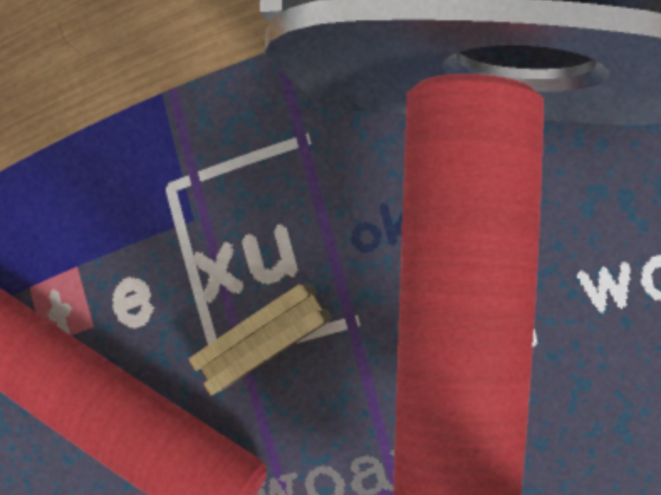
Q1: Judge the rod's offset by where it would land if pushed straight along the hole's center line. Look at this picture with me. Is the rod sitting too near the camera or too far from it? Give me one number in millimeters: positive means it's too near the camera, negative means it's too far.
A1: +4 mm
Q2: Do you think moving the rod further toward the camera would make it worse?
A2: Yes
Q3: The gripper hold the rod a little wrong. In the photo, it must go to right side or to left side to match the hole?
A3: Right side
